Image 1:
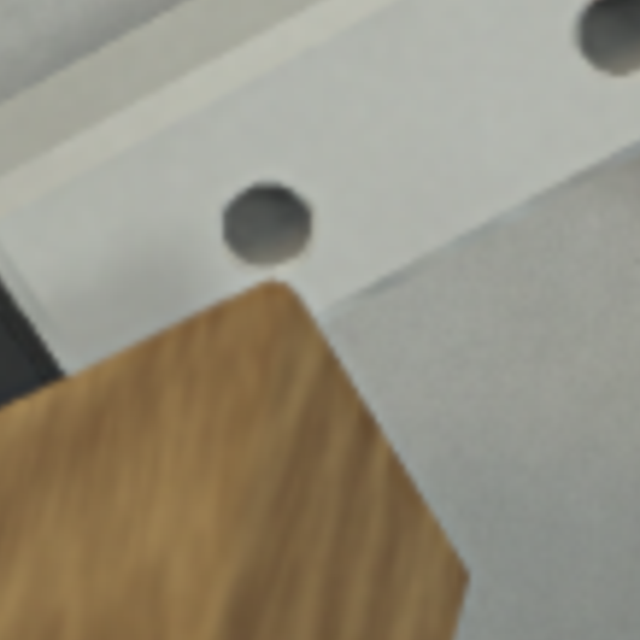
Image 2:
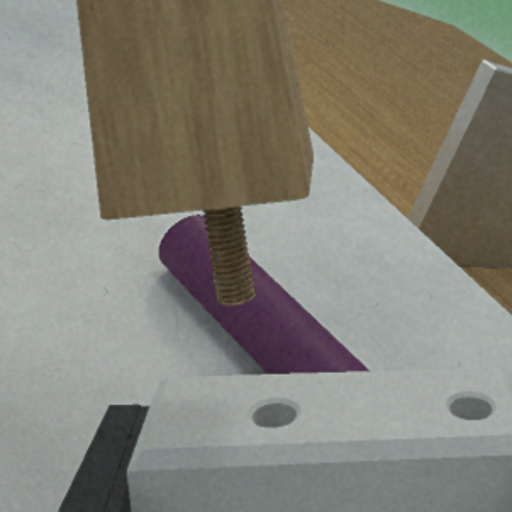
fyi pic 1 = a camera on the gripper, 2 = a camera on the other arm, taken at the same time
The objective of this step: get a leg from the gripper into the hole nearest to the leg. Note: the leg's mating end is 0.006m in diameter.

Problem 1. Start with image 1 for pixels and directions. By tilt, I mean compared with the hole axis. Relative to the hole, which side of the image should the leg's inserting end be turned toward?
Left
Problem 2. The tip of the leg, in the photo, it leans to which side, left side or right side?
right
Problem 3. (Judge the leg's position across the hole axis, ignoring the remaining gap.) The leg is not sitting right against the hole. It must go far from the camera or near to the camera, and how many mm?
Near to the camera, by 4 mm.
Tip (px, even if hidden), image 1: (236, 398)
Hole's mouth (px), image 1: (267, 228)
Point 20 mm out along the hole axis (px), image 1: (276, 331)
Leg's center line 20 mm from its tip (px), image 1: (209, 523)
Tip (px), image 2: (236, 298)
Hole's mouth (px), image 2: (274, 412)
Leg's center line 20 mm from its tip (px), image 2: (216, 174)
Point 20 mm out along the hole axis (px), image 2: (270, 306)
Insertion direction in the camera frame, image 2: [-0.03, 0.93, 0.36]
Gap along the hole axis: 23 mm
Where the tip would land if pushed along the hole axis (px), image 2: (243, 421)
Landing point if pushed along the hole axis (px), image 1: (229, 278)
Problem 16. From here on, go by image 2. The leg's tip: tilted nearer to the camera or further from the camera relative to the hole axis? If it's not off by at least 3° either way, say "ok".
Nearer
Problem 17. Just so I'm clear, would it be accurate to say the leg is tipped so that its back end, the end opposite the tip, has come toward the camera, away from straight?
No
